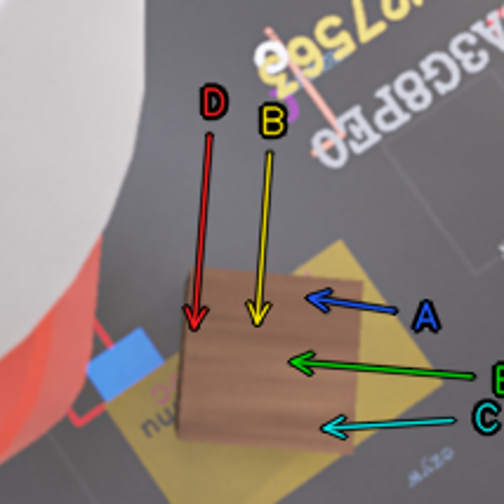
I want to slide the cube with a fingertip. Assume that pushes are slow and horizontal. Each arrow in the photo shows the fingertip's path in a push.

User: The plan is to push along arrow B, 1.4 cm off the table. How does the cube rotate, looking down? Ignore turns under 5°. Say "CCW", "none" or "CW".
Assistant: none
